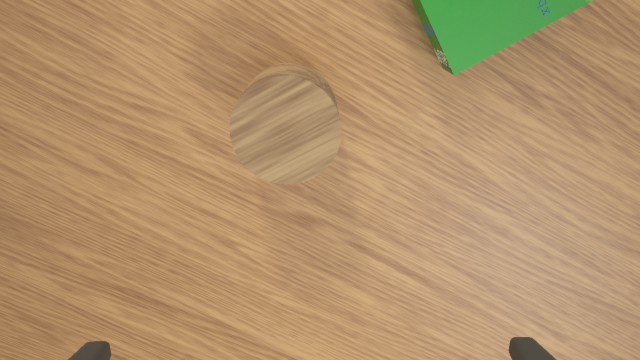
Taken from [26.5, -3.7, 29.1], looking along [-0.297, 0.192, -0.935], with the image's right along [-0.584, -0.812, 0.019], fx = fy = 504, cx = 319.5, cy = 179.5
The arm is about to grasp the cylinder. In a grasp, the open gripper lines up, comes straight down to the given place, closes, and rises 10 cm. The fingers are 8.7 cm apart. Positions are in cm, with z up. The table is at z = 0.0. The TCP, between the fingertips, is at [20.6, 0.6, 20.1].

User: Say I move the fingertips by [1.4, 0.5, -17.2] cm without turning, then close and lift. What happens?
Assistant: It's held firmly, and lifts cleanly.

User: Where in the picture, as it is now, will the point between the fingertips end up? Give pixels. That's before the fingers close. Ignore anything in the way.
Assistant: [288, 119]
